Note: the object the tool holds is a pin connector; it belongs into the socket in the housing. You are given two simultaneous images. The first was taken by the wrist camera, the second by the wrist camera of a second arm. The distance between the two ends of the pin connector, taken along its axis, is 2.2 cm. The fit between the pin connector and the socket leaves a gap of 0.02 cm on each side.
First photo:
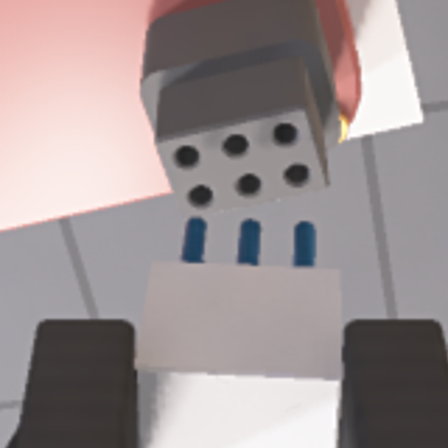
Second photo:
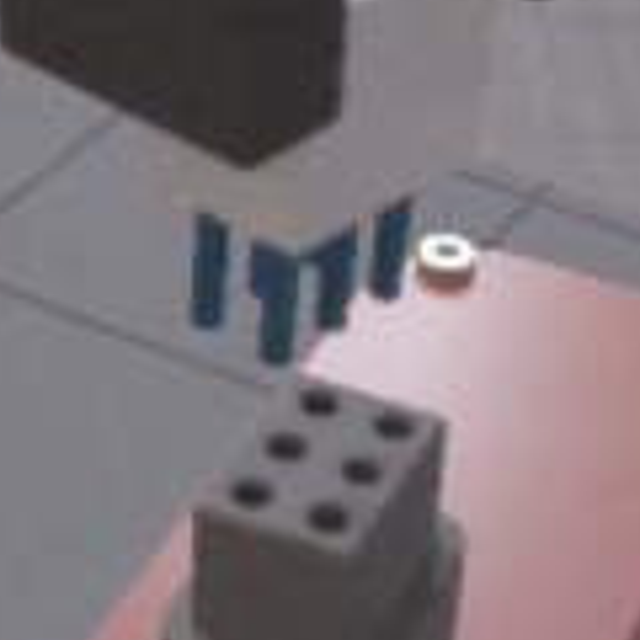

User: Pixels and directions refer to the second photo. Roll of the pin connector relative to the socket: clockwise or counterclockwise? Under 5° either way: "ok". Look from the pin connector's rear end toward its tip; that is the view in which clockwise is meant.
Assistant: Clockwise

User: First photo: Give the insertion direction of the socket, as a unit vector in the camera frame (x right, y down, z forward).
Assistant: [0.00, -0.53, 0.85]

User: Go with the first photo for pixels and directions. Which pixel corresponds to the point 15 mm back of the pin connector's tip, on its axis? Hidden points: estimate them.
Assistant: [241, 362]

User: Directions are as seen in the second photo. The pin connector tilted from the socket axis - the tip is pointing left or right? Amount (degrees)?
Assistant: 2° left

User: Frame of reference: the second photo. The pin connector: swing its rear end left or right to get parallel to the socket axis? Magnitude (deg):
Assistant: 2° left

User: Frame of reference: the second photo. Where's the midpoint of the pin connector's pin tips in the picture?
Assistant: [297, 307]

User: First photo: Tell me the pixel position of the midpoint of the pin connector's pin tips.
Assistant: [250, 248]

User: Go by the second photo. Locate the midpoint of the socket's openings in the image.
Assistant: [324, 458]

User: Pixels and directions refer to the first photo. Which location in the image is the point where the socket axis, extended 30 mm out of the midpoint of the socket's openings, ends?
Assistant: [247, 384]

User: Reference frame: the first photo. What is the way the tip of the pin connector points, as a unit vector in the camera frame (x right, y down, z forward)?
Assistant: [0.07, -0.53, 0.85]

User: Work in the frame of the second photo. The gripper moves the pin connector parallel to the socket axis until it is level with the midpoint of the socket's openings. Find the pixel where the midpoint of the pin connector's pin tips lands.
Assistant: [290, 447]

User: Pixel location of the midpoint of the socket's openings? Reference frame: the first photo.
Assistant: [242, 166]

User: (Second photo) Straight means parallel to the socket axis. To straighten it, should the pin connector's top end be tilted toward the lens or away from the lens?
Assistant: Toward the lens, 3 degrees.

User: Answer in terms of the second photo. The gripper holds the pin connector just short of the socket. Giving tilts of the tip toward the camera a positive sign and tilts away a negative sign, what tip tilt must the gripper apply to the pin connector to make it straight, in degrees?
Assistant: -3°

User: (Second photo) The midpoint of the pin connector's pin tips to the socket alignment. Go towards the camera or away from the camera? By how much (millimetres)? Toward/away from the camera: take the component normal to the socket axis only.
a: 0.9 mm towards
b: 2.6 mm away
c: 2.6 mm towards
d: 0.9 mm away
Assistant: a

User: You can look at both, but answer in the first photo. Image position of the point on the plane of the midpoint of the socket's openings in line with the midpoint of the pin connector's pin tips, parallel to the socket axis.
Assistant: [248, 184]

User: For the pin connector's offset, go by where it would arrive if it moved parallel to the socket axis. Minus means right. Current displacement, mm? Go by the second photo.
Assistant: 2.1 mm

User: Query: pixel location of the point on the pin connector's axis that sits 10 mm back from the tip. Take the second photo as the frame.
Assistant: [311, 150]
